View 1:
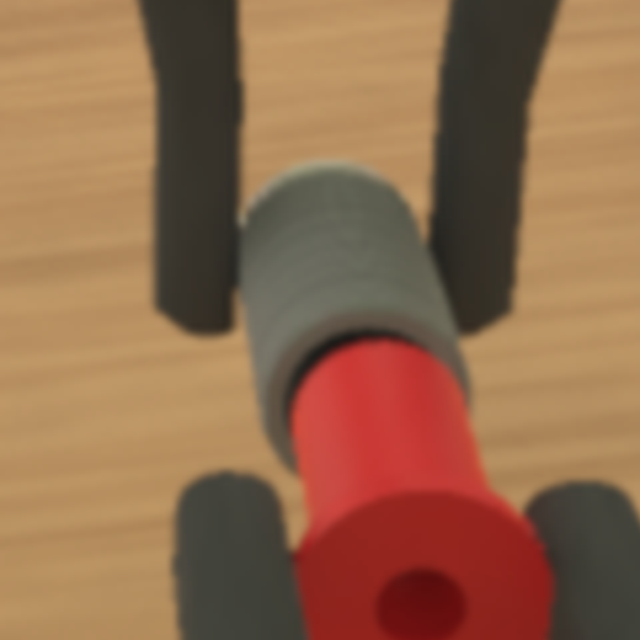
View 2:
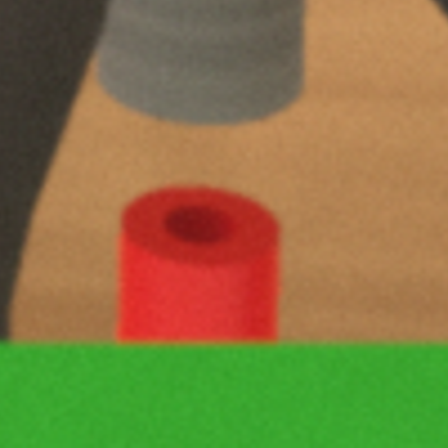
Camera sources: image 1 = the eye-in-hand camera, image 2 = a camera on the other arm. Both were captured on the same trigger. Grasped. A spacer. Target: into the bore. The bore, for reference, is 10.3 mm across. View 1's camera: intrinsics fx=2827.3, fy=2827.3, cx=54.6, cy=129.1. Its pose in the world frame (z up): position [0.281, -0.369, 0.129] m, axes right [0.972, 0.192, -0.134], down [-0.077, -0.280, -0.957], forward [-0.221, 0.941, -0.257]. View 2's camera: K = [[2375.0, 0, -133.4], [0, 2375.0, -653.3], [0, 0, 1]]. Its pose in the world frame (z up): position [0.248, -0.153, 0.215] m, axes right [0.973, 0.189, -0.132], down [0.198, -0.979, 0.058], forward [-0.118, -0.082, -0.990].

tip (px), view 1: (379, 421)
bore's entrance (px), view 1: (366, 404)
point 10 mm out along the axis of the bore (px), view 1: (383, 474)
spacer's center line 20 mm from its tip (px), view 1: (417, 592)
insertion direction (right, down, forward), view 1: [0.00, -0.32, 0.95]
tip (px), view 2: (200, 224)
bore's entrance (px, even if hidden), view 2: (198, 83)
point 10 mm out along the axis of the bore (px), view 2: (196, 232)
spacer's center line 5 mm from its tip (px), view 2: (198, 298)
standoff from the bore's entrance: 8 mm
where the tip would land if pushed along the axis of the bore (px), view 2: (202, 100)
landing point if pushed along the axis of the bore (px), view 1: (365, 365)

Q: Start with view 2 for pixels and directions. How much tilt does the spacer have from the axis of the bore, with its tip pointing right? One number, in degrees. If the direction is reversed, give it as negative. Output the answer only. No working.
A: +1

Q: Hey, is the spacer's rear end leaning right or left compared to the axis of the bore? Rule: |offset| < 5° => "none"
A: none

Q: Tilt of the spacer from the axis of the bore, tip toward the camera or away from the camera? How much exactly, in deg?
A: toward, 2°

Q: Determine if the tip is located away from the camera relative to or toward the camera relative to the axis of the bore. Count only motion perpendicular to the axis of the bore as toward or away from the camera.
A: toward

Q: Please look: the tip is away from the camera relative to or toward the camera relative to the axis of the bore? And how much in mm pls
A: toward, 3 mm
